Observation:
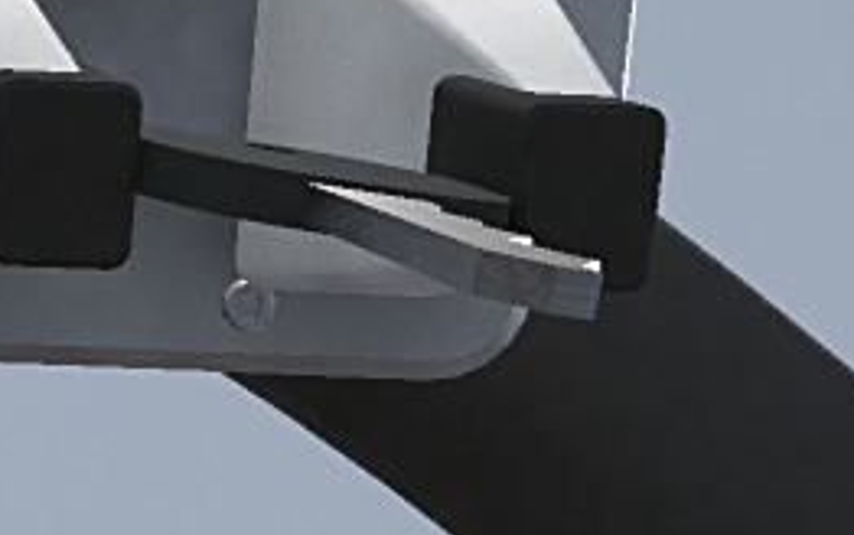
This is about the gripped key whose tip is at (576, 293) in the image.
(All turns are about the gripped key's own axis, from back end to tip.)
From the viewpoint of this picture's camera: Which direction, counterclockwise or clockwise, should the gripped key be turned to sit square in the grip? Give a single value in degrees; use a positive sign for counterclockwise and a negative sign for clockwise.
6.7
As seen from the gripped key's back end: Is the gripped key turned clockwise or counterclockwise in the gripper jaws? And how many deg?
6.7° counterclockwise
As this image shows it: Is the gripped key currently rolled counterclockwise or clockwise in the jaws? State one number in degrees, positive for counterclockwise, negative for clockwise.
-6.7
